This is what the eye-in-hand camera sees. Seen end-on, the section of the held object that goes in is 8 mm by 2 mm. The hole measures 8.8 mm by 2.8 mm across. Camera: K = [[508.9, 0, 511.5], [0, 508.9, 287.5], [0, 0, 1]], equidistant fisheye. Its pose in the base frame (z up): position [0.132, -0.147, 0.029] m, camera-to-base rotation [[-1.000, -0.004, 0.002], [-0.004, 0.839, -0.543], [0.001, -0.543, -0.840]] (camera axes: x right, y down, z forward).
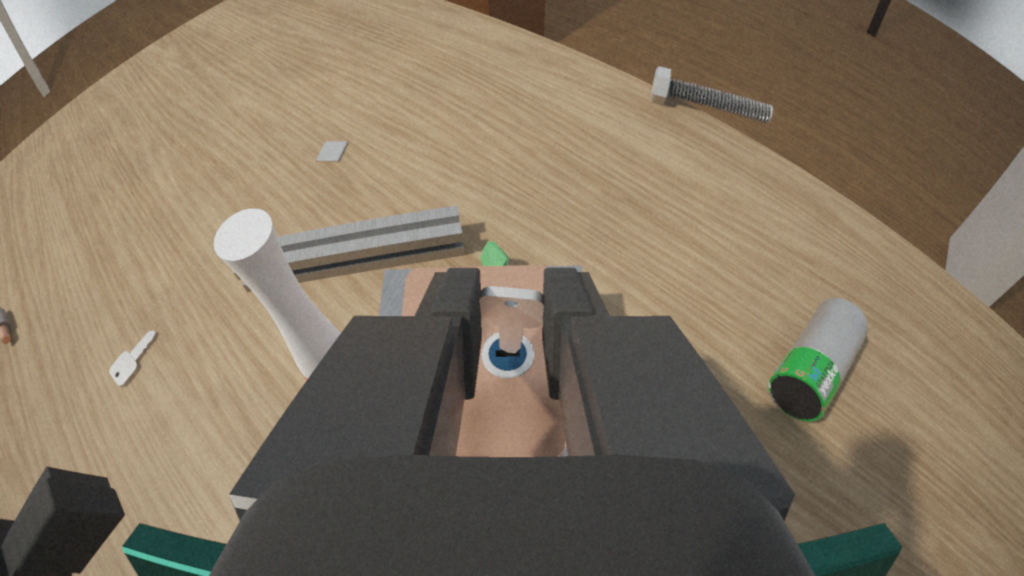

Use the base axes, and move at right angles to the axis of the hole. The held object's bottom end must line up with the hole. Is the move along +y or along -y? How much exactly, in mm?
3.0 mm -y

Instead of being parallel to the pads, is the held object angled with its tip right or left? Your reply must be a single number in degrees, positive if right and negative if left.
0

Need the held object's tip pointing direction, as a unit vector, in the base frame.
[0.00, -0.05, -1.00]

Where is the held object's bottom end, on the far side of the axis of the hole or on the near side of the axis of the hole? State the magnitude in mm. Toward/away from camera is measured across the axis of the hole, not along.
3.0 mm to the near side

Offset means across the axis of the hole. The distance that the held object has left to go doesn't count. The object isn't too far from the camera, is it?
No, it isn't.

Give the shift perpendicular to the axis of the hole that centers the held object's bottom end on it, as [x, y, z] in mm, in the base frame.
[1.6, -3.0, 0.0]

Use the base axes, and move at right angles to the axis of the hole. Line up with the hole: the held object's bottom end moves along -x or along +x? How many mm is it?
1.6 mm +x

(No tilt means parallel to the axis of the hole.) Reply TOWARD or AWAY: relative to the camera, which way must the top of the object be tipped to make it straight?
AWAY

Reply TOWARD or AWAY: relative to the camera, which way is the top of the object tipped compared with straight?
TOWARD

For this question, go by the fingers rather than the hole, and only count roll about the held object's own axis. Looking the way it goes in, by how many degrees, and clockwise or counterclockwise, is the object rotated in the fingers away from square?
It's rotated 6° clockwise away from square.

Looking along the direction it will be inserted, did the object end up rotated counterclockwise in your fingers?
No

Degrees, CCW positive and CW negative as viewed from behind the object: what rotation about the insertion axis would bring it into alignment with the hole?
8°

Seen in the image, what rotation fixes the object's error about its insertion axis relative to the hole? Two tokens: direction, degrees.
anticlockwise 8
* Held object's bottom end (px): (511, 350)
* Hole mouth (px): (507, 353)
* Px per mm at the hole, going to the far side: 2.5
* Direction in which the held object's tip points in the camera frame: [0.00, 0.50, 0.86]
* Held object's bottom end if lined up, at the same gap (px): (507, 342)
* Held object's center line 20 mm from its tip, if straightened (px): (511, 321)
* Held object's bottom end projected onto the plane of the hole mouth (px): (511, 360)
